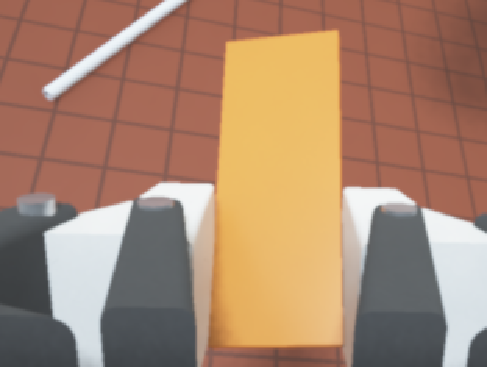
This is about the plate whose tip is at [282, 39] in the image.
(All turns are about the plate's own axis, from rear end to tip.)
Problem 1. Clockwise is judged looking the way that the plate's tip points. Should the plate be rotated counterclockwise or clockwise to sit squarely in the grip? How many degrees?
clockwise, 12.9°

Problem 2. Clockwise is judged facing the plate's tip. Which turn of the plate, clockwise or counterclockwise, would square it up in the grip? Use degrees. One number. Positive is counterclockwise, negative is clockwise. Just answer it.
12.9

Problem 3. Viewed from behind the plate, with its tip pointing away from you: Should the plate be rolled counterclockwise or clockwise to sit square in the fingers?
clockwise

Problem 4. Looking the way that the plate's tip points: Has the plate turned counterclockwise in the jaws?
yes
